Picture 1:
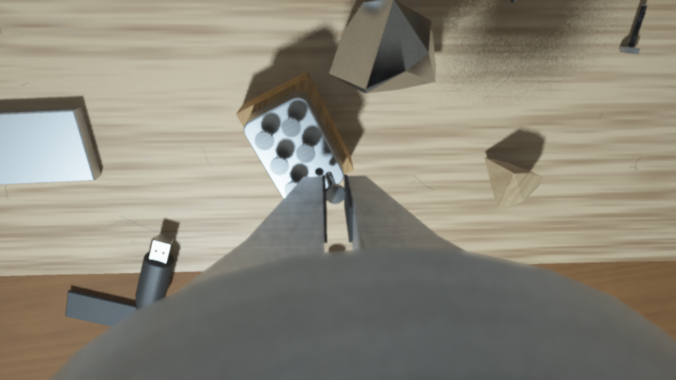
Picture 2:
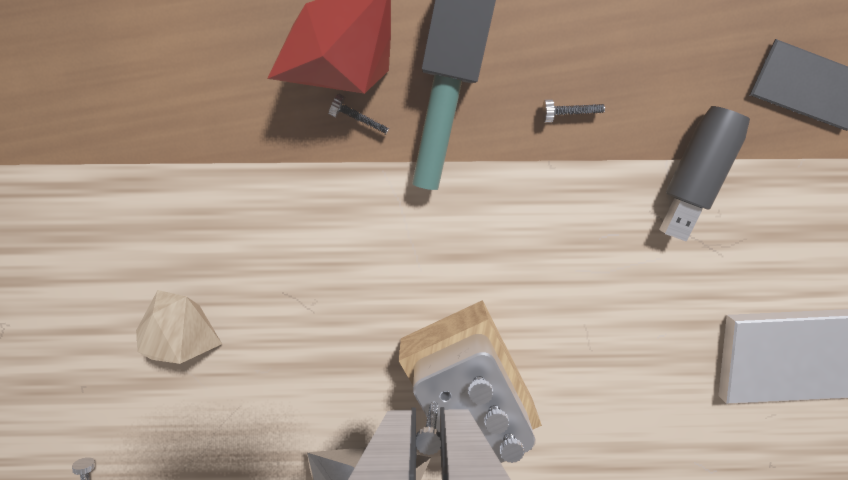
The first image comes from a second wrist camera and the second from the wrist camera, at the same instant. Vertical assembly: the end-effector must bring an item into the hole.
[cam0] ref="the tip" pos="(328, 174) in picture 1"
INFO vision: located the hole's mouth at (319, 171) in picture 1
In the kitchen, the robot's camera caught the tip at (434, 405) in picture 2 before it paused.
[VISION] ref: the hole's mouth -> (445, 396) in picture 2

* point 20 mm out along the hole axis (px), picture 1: (319, 193)
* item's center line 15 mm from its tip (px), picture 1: (334, 190)
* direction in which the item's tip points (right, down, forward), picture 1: [-0.15, -0.42, 0.90]
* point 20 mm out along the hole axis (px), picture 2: (448, 435)
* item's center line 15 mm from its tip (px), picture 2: (429, 435)
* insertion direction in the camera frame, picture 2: [-0.02, -0.26, 0.96]
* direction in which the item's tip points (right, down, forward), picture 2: [0.08, -0.25, 0.96]
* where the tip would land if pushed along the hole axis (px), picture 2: (433, 398)
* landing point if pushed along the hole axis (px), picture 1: (328, 170)

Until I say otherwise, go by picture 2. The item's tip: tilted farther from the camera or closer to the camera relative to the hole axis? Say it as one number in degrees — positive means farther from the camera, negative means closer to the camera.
1

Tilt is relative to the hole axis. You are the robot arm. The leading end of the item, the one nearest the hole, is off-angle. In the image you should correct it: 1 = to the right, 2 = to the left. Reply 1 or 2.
2

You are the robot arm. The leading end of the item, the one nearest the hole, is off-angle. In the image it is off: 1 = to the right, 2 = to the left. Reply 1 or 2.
1

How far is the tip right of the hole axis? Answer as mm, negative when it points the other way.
-4

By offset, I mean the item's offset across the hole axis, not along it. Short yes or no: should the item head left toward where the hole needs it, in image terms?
No

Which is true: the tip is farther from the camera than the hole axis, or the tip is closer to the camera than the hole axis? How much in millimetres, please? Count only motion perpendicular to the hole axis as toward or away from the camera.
0 mm

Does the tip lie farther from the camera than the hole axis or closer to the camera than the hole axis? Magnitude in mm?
0 mm
